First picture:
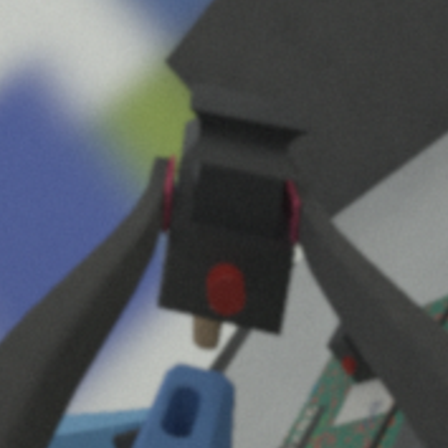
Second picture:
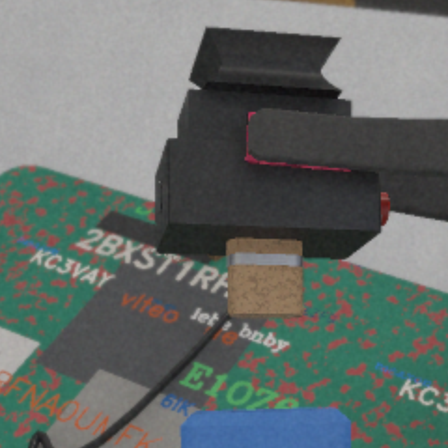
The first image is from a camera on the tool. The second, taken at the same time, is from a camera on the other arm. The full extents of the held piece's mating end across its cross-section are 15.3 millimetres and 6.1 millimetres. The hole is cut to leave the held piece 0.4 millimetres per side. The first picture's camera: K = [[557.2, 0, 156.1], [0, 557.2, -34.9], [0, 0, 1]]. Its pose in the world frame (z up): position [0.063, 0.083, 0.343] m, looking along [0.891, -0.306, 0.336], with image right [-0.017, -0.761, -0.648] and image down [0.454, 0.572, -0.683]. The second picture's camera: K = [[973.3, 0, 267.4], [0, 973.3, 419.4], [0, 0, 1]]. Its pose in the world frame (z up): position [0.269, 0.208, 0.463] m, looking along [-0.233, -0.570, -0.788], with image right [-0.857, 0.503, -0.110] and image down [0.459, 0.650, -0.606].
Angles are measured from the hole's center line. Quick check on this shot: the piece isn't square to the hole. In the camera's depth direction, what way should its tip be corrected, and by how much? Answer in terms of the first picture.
Toward the camera, 1.7°

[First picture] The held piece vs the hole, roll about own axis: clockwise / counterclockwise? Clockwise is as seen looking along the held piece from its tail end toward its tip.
Counterclockwise

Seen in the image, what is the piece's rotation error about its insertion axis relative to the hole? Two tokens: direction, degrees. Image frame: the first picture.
anticlockwise 12.2

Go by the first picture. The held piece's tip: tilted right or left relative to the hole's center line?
Left

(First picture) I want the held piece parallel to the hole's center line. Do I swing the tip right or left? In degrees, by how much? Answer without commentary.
6.5° right

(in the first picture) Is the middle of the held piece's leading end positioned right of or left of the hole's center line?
Right

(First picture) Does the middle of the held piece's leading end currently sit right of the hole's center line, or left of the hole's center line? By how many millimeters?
4 mm right
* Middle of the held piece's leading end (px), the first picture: (205,328)
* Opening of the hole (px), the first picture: (182,408)
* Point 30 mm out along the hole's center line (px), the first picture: (190,276)
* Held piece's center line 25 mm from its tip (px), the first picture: (224,222)
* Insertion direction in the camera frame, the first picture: [-0.06, 1.00, -0.04]
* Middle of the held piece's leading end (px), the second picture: (266,316)
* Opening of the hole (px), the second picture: (270,410)
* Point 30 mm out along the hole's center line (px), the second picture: (266,257)
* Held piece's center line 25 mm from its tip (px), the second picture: (263,192)
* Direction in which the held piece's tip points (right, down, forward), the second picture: [0.02, 1.00, -0.06]
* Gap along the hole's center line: 19 mm
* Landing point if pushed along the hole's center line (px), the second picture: (268,409)
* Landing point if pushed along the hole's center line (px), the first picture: (200,412)

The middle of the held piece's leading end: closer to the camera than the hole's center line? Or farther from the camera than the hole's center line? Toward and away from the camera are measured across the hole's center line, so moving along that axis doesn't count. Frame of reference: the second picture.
Farther
